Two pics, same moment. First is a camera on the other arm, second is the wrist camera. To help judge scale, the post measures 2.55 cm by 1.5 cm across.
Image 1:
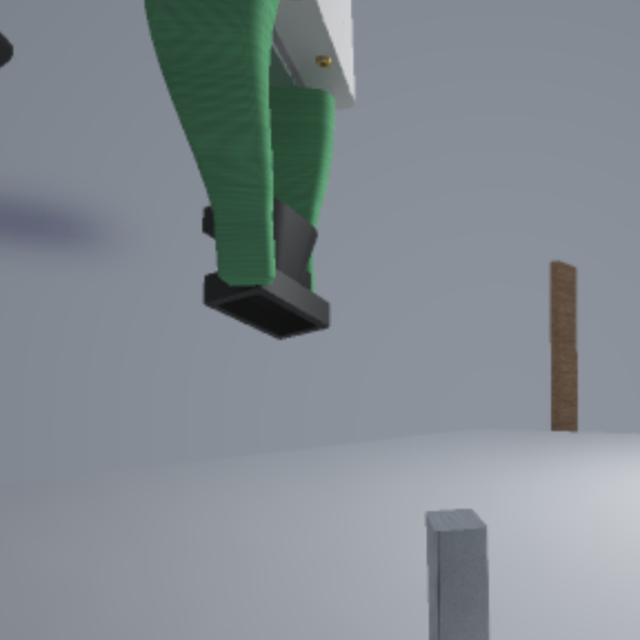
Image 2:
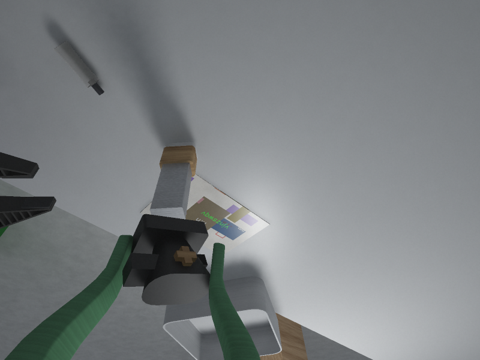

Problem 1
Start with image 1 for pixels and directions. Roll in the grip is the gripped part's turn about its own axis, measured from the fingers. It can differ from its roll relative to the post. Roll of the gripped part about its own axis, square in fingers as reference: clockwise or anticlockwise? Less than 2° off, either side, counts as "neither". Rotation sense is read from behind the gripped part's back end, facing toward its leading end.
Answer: clockwise

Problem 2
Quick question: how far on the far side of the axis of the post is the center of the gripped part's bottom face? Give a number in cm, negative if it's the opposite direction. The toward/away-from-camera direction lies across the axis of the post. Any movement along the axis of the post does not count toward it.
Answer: 2.12

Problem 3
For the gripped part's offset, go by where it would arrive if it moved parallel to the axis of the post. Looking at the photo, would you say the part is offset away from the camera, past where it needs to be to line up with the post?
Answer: Yes

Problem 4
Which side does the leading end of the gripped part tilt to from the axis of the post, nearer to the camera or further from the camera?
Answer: nearer

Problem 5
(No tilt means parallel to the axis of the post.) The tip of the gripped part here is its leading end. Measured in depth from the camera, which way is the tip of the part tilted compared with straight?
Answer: Toward the camera

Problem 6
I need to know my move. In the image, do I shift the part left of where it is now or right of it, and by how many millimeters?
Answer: Right of it, 51.9 mm

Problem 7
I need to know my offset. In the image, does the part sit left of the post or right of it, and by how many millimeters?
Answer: Left of it, 51.9 mm

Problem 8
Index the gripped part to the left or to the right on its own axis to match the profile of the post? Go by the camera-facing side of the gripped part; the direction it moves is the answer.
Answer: right
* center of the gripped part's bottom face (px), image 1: (270, 316)
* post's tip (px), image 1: (454, 518)
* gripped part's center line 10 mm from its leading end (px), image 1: (271, 286)
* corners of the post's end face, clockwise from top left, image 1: (425, 511), (471, 508), (488, 527), (435, 531)
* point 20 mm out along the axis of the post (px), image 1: (453, 452)
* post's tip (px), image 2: (167, 214)
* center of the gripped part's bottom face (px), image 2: (168, 232)
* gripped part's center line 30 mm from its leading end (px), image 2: (178, 285)
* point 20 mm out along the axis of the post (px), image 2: (163, 234)
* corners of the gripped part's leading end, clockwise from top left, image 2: (143, 213), (205, 221), (188, 248), (128, 244)
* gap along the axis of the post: 6.21 cm
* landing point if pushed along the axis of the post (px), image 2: (182, 159)
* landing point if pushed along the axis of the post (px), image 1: (280, 516)
